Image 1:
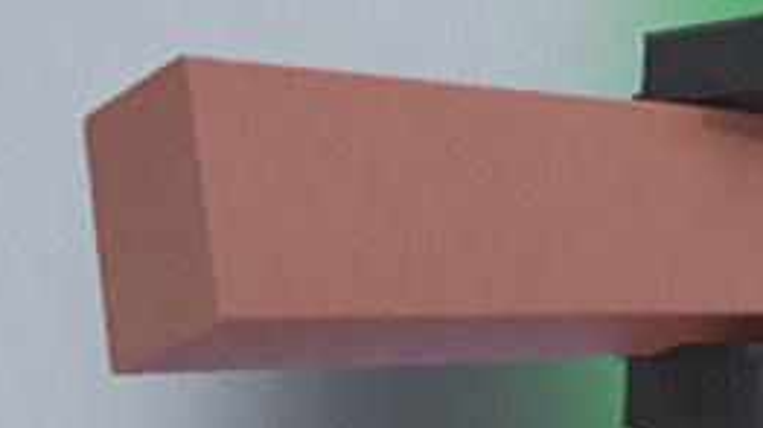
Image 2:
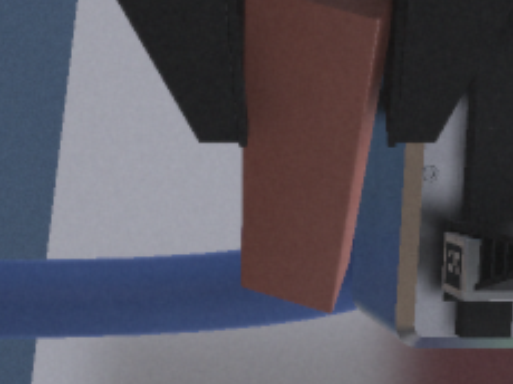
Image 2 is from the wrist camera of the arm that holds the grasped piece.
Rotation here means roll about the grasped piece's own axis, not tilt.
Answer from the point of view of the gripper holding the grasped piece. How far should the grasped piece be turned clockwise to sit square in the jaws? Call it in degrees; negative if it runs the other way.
-17
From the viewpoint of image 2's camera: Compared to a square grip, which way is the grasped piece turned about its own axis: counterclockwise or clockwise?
clockwise
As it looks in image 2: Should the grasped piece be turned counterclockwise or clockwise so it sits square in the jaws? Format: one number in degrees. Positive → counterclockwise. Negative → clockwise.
17
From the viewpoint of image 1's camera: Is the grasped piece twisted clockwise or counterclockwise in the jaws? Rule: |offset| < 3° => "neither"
counterclockwise
